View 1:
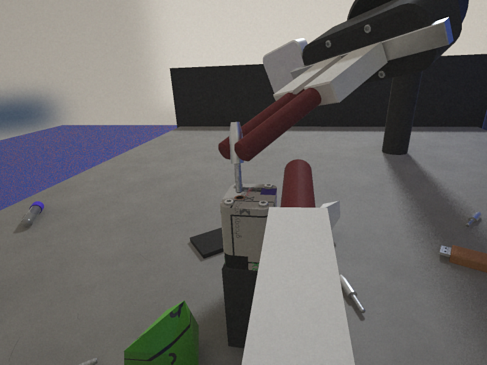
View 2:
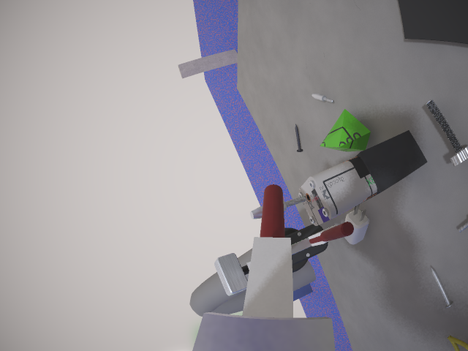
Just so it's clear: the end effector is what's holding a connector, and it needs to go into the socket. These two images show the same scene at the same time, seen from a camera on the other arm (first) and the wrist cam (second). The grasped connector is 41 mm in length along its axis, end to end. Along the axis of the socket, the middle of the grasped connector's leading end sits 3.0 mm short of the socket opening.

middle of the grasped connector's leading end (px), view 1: (239, 192)
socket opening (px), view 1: (239, 197)
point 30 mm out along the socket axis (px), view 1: (237, 149)
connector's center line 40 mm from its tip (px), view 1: (235, 124)
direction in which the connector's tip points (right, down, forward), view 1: [0.05, 0.98, 0.17]
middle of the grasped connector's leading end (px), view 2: (304, 198)
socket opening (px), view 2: (308, 197)
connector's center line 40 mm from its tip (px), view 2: (254, 214)
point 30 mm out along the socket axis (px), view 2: (270, 213)
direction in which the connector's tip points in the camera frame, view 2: [0.93, -0.22, 0.29]
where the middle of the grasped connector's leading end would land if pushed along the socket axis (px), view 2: (308, 196)
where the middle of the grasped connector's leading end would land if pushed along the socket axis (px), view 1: (239, 197)

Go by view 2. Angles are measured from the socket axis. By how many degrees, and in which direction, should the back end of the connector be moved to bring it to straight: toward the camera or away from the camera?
11°, away from the camera

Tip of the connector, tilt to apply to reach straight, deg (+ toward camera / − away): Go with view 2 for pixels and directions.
11°

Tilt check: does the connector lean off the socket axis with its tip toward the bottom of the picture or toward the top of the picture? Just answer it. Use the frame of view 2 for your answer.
down

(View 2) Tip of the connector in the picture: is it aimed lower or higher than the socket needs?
lower
